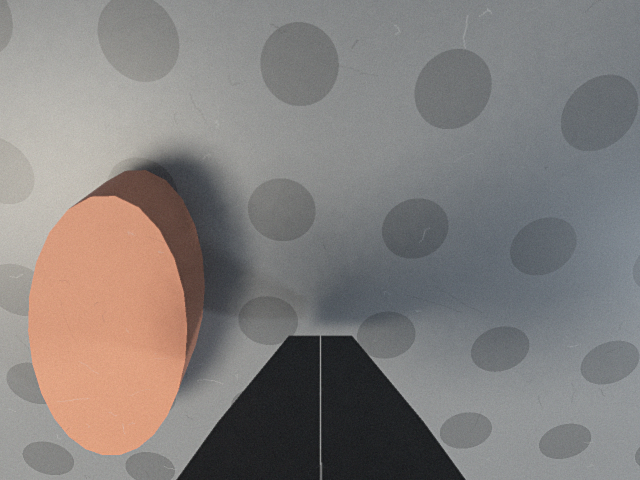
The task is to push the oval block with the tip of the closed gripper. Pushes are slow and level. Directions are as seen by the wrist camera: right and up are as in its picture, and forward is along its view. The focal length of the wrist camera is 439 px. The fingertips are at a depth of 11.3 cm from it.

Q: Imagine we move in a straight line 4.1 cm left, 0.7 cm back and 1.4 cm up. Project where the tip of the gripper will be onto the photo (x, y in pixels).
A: (149, 293)

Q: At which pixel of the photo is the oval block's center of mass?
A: (122, 323)

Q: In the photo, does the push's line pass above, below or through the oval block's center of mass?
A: Above it

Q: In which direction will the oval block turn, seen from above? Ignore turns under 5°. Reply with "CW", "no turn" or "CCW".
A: CCW

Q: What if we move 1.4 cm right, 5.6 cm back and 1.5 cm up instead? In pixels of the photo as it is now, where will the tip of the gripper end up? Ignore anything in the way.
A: (426, 333)
